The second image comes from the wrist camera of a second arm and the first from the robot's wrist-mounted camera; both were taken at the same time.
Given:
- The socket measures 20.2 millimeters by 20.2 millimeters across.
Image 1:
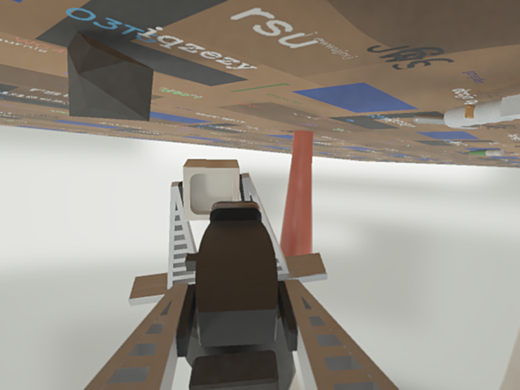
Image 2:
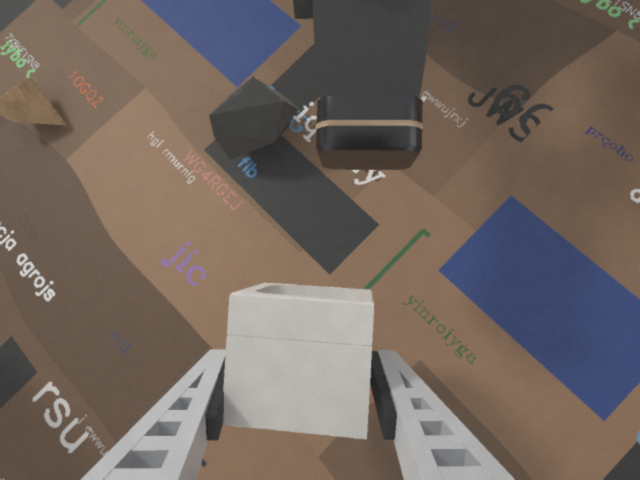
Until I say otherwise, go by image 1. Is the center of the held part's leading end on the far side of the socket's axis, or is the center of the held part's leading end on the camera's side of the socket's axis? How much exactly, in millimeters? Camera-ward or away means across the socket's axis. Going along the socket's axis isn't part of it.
5 mm to the far side

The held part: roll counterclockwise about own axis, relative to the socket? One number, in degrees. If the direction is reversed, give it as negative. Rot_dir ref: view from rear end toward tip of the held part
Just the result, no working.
+2

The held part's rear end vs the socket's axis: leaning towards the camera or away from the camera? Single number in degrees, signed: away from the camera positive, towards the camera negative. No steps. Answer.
0
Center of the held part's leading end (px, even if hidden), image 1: (235, 223)
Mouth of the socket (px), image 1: (211, 194)
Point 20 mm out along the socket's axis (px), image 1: (210, 207)
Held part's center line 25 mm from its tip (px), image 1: (236, 249)
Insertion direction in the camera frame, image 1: [-0.11, -0.27, 0.96]
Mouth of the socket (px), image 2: (310, 290)
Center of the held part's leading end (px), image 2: (367, 161)
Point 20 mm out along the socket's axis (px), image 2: (315, 196)
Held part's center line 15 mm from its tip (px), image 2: (368, 86)
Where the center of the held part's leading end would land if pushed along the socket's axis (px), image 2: (359, 296)
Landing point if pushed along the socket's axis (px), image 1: (233, 203)
